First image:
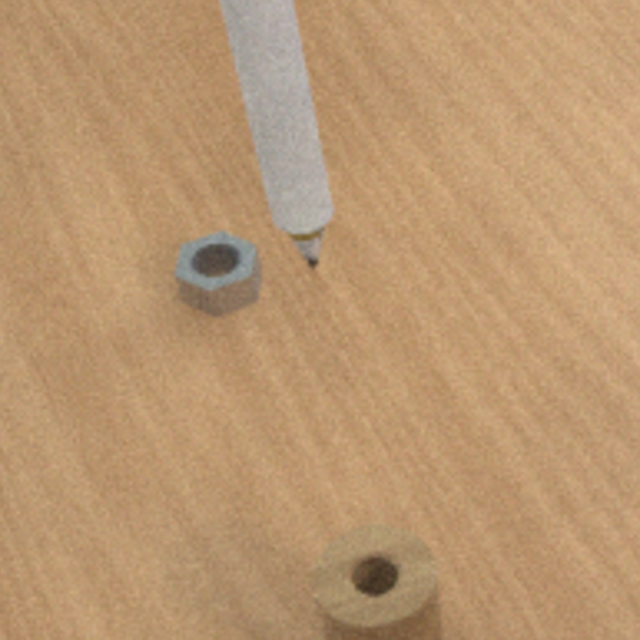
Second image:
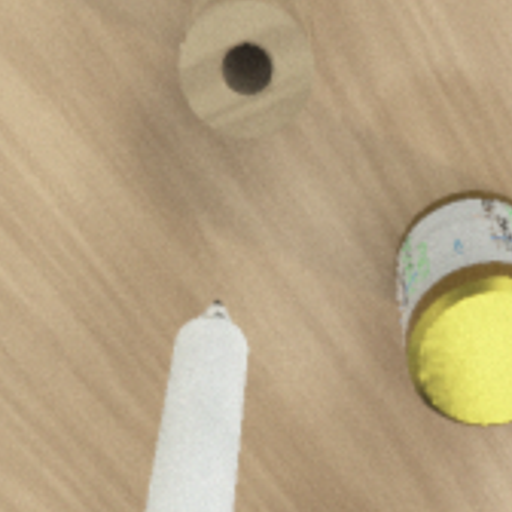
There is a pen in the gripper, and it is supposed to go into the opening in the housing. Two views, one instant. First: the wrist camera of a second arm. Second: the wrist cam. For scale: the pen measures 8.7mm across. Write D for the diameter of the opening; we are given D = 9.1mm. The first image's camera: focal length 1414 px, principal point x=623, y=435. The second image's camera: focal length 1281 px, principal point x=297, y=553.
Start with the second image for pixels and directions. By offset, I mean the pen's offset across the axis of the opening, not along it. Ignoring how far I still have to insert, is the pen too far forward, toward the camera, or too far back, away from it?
It's too far back.

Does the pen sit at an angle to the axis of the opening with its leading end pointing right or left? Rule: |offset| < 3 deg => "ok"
ok

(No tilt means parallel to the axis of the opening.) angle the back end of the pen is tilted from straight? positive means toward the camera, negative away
-2°

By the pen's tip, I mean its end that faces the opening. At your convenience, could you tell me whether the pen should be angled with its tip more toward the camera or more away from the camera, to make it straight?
Away
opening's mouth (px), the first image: x=374, y=574
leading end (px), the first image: x=313, y=266
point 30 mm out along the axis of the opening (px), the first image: x=359, y=482
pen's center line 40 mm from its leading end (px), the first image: x=266, y=47
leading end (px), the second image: x=217, y=302
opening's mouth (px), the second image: x=246, y=71
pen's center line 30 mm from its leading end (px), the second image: x=198, y=441
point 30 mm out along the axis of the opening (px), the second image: x=241, y=133
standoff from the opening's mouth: 85.2 mm
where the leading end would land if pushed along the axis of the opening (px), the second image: x=240, y=78
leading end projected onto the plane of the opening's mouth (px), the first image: x=368, y=578

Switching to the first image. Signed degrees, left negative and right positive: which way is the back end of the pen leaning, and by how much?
-2°

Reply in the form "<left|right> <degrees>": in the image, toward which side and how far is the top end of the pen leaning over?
left 2
